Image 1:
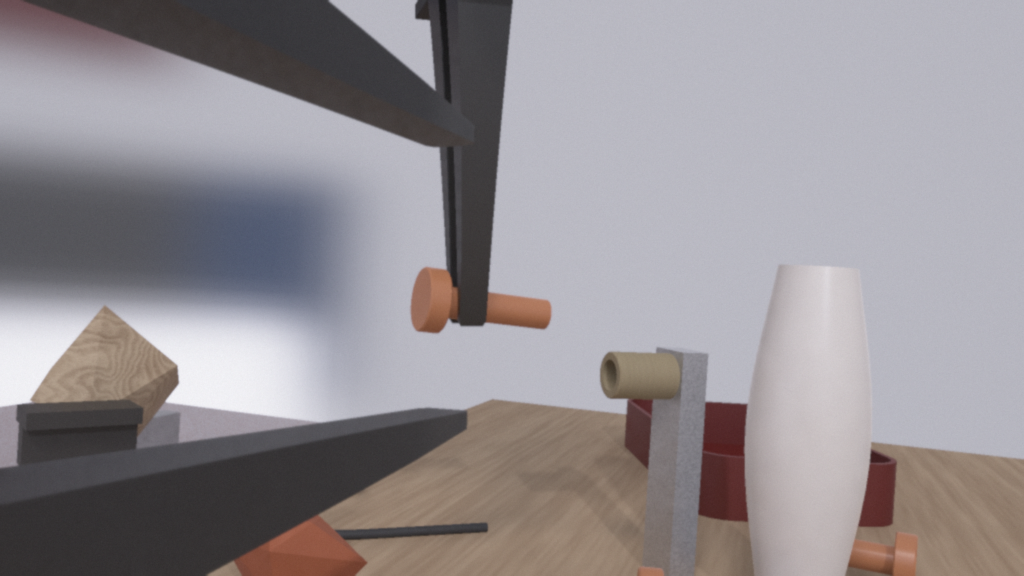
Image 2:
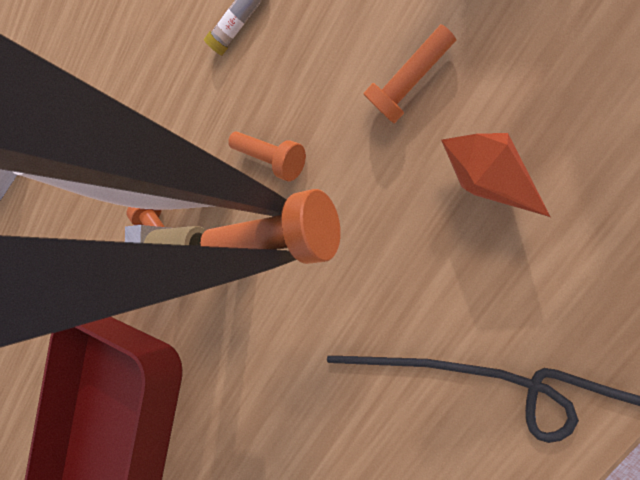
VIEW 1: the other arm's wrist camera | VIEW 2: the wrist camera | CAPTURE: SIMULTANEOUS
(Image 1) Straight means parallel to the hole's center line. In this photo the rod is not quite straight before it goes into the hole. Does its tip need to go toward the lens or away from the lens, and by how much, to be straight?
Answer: Toward the lens, 4°
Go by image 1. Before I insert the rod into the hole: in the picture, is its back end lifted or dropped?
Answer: Lifted
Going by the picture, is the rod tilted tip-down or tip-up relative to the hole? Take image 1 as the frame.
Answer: tip-down
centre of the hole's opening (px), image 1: [609, 375]
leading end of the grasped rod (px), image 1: [544, 314]
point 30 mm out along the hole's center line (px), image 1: [529, 373]
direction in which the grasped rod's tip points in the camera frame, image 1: [0.91, 0.13, 0.40]
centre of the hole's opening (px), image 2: [198, 245]
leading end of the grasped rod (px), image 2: [212, 243]
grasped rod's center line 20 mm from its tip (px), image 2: [257, 236]
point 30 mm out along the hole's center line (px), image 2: [258, 242]
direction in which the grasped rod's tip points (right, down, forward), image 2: [-0.84, 0.13, 0.53]
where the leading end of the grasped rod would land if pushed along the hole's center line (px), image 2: [159, 247]
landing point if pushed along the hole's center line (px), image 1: [611, 317]
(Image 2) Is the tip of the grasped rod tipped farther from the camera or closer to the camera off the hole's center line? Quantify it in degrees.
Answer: 4° farther
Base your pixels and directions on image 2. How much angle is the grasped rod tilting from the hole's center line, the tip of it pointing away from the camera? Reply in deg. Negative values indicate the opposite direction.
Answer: 4
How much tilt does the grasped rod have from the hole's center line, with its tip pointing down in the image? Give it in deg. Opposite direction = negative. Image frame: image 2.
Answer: 4
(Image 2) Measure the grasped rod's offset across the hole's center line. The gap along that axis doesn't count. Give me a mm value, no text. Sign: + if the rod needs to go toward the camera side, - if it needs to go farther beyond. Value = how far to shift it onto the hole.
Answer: -19.9
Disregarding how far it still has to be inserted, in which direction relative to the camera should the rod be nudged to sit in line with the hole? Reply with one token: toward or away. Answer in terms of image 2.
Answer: away
